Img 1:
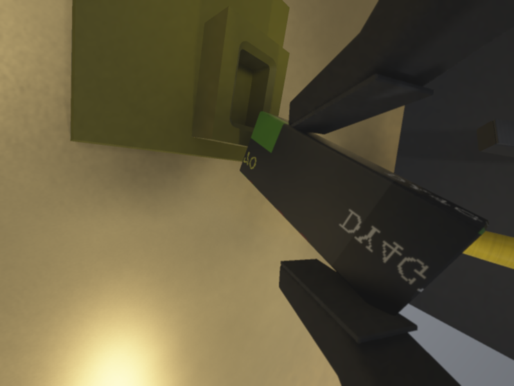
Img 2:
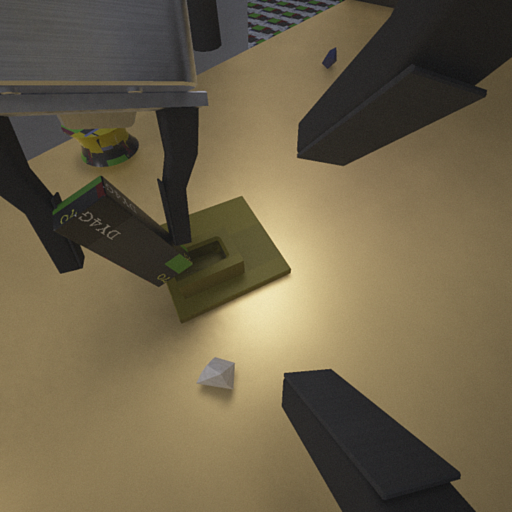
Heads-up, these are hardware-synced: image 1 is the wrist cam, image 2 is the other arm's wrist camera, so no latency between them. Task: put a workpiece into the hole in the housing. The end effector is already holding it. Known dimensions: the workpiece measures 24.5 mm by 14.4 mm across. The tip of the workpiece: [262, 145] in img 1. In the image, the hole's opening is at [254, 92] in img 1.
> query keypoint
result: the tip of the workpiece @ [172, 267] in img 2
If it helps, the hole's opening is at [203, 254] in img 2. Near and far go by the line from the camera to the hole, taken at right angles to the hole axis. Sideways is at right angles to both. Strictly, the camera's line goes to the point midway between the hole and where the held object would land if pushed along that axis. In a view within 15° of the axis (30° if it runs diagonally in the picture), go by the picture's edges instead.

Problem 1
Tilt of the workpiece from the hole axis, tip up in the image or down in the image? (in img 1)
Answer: Up

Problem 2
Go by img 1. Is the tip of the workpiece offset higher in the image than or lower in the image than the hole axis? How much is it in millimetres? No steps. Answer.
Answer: 20.0 mm lower

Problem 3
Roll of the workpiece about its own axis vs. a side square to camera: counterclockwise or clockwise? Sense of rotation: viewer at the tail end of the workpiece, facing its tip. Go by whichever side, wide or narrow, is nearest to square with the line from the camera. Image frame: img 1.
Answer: Counterclockwise

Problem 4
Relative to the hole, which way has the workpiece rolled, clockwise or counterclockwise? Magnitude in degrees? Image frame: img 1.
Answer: 1° counterclockwise

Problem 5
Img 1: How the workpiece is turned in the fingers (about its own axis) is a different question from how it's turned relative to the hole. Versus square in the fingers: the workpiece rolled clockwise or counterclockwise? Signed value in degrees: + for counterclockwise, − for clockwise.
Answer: 1

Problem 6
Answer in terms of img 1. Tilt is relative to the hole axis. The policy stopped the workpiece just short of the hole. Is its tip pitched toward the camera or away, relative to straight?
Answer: Its tip is pitched away from the camera.

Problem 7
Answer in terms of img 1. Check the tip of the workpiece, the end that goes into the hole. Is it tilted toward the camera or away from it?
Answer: Away from it
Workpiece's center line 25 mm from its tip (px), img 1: [305, 176]
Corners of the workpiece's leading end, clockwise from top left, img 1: [260, 111], [286, 120], [264, 172], [239, 170]
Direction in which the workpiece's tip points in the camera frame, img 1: [-0.53, -0.53, 0.66]
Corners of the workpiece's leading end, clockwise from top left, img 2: [153, 270], [185, 248], [192, 264], [159, 287]
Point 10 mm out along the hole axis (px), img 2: [200, 245]
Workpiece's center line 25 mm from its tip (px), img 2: [143, 247]
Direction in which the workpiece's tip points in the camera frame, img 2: [0.32, 0.45, 0.83]
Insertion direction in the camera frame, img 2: [0.00, 0.55, 0.84]
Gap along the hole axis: 5.5 mm
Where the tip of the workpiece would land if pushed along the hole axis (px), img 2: [175, 271]
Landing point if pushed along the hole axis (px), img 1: [253, 144]

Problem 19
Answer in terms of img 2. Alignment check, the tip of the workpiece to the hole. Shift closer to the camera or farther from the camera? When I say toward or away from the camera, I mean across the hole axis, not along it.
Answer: Farther

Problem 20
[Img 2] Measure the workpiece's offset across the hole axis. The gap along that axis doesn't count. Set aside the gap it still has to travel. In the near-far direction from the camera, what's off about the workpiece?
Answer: It's too near the camera.
